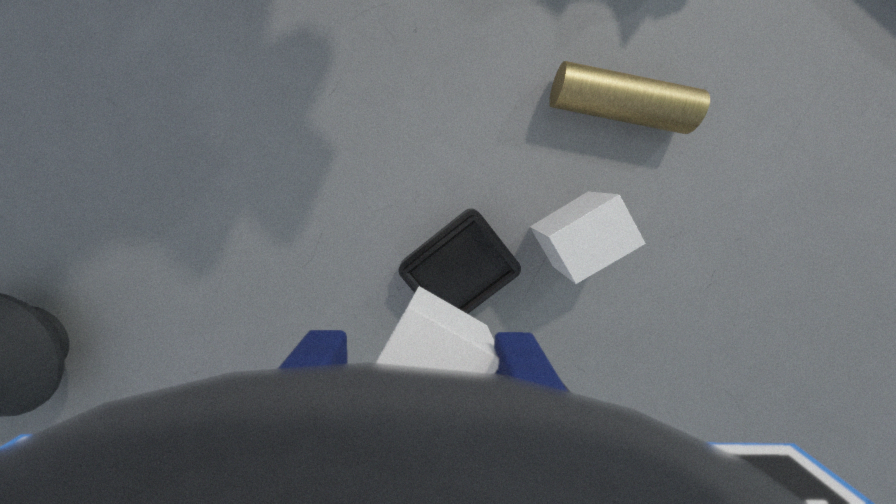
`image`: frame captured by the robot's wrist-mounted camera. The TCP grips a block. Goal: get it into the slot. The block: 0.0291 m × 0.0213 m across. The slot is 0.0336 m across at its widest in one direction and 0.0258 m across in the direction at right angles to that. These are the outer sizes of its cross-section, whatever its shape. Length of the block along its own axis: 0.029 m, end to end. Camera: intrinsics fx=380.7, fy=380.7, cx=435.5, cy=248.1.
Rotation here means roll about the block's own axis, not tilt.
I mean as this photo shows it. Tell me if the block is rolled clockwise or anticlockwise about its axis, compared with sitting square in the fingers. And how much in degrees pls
29.2° clockwise
